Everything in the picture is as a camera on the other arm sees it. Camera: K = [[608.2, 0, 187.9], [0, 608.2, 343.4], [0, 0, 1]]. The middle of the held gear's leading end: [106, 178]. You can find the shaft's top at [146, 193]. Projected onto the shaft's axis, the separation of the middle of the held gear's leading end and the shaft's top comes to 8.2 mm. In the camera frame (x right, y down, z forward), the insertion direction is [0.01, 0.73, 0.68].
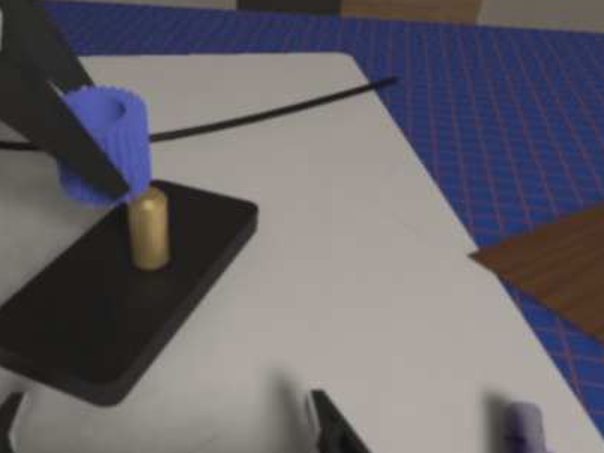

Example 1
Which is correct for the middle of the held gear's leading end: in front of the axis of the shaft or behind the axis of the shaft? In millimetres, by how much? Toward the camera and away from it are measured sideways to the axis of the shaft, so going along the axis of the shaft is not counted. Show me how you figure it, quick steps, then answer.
Leading end at [106, 178], shaft at [146, 193]
Gap along the axis ≈ 8.2 mm
Pushed straight on, it lands at [109, 201]
Its miss has a component of 4.8 px toward the viewer
Scale that way ≈ 1.49 px/mm
Offset = 4.8 / 1.49 = 3.2 mm
Answer: 3.2 mm in front

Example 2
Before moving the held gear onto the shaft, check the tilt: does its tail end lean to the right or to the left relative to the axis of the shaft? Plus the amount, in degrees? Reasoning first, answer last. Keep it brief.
Leading end at [106, 178]
20 mm back along its center line: [98, 121]
If it were straight, that would be at [100, 117]
The difference has a component of 2.0 px to the left
At about 3.37 px/mm, that's 2.0 / 3.37 = 0.6 mm
Its tail end leans asin(0.6 / 20) = 2° that way, so its leading end points to the right
Answer: 2° left

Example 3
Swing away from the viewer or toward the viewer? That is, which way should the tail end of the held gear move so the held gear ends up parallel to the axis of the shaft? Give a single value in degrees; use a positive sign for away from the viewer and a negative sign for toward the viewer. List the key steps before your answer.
If it were straight, the held gear would be seen about 63° from end-on
It's seen about 55° from end-on
Its tail end leans 63 - 55 = 8° toward the viewer, so its leading end points away from the viewer
Answer: +8

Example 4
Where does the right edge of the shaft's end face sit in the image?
[160, 192]

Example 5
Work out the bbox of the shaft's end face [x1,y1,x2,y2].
[132, 187, 160, 200]

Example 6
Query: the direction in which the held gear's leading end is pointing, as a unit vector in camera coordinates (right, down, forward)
[0.02, 0.63, 0.78]

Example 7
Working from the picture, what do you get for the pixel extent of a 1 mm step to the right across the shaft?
3.0

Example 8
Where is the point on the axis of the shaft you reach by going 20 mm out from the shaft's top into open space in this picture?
[143, 136]
